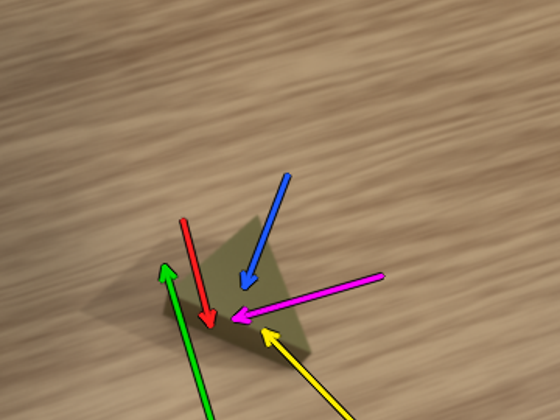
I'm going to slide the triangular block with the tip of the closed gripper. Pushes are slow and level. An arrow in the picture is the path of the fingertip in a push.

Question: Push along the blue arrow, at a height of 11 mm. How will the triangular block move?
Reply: It slides, and turns counterclockwise by about 15° (seen from above).
